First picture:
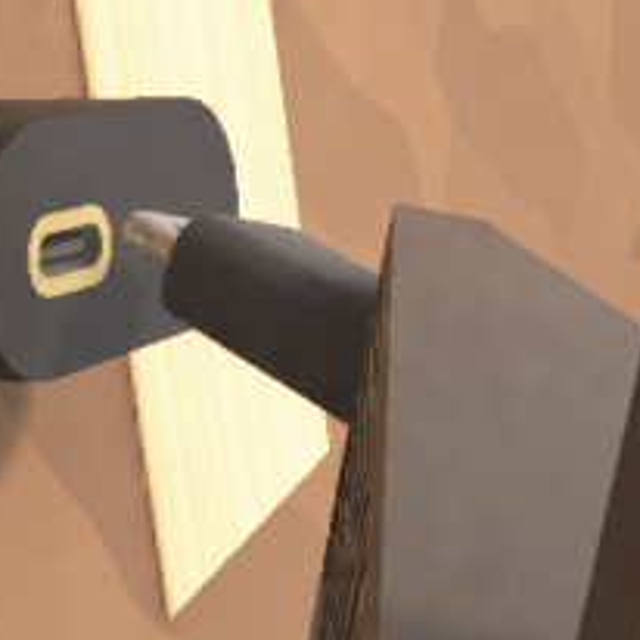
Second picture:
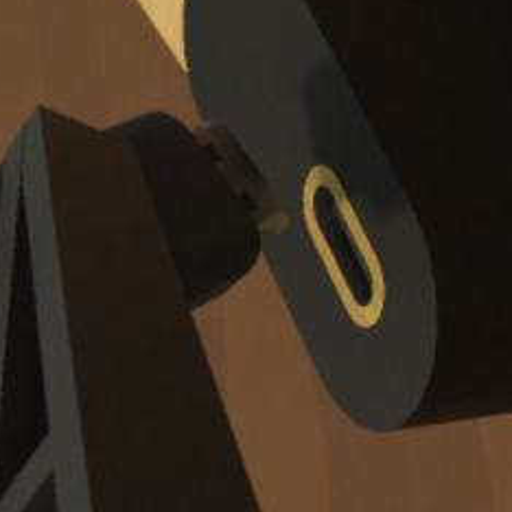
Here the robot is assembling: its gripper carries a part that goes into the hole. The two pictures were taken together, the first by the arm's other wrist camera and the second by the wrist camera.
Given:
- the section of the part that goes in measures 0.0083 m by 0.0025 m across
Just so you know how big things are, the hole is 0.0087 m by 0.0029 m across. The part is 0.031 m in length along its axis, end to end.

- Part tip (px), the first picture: [168, 233]
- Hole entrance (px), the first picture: [70, 250]
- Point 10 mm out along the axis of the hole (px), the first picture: [208, 250]
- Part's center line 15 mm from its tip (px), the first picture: [304, 312]
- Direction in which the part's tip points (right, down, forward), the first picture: [-0.64, -0.28, 0.72]
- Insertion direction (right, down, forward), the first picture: [-0.93, 0.03, 0.37]
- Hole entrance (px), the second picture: [343, 244]
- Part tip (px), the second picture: [245, 176]
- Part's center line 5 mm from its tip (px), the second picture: [202, 195]
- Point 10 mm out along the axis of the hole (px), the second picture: [195, 261]
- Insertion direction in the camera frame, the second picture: [0.92, -0.05, 0.39]
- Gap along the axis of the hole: 4.1 mm
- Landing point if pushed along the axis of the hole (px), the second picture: [303, 170]
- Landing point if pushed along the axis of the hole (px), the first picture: [114, 232]
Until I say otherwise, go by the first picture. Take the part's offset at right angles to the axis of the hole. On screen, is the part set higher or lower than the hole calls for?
higher
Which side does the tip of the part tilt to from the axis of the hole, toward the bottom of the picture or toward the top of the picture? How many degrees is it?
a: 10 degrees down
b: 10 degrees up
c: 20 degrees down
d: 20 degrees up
d
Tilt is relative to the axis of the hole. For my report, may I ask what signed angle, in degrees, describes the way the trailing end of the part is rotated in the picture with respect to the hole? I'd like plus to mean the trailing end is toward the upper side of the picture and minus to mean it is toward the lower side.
-20°
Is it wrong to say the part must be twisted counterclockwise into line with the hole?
No
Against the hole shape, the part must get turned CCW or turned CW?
CCW
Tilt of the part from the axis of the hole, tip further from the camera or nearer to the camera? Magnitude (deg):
26 degrees further
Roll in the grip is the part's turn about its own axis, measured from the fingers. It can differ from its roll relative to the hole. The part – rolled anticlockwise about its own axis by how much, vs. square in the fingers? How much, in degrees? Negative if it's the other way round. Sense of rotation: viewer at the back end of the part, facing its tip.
-11
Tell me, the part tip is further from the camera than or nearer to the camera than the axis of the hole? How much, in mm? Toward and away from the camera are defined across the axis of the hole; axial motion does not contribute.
6.1 mm further
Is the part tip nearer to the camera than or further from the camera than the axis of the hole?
Further
